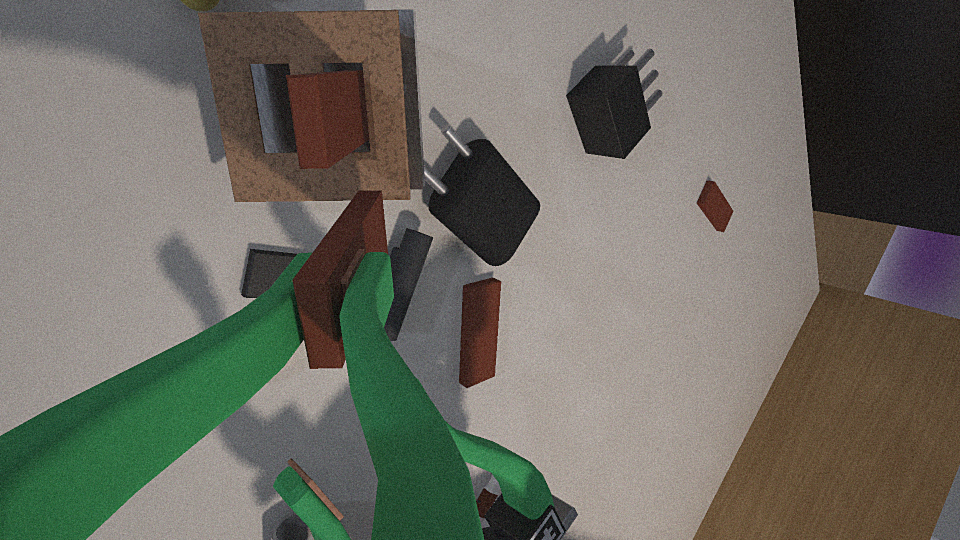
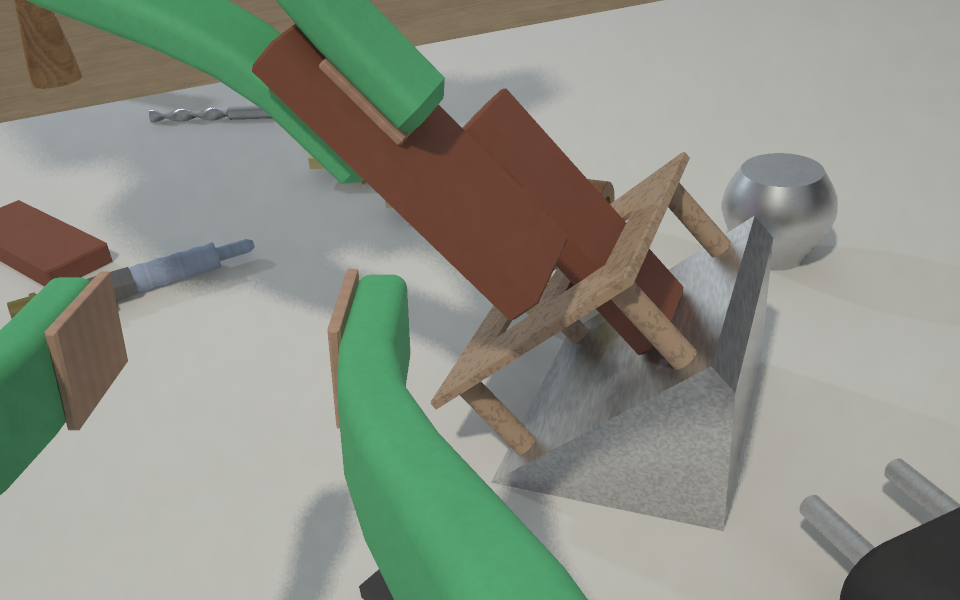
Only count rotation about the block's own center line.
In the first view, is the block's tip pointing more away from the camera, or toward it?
Away
